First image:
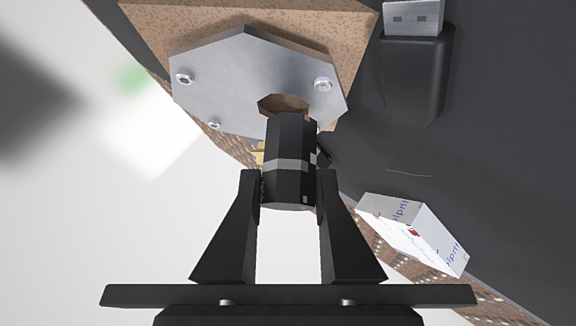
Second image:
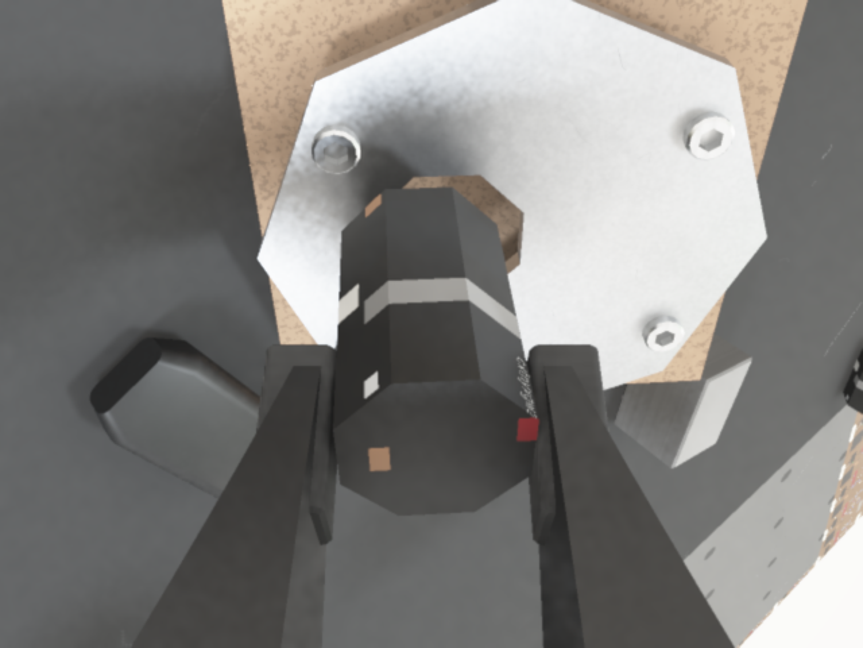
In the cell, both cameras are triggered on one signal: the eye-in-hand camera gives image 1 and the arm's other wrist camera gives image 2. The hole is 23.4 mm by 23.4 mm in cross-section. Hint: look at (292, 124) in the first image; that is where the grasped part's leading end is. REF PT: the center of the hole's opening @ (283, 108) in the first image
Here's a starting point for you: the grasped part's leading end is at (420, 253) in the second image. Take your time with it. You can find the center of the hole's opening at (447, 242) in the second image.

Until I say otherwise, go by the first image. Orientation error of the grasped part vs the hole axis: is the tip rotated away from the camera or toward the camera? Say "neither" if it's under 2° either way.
neither
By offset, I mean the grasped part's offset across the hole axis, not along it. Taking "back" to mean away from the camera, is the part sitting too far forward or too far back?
too far back
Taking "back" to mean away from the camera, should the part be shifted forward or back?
forward
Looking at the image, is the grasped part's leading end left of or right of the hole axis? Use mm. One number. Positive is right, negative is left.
4.6
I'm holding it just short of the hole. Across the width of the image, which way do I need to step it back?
To the left.
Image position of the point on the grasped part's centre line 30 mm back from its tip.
(288, 188)
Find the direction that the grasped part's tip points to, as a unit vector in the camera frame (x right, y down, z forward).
[0.06, -0.95, 0.31]
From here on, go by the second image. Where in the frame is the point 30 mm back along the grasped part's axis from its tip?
(432, 401)
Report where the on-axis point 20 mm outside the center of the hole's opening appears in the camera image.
(457, 326)
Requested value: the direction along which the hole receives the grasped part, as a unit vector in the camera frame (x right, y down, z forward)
[-0.06, -0.65, 0.76]
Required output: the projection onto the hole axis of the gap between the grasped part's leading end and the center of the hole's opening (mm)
6.6 mm
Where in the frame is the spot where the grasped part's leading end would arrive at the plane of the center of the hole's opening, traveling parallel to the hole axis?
(417, 228)
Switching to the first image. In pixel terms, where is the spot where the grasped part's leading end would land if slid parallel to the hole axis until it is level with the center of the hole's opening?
(292, 112)
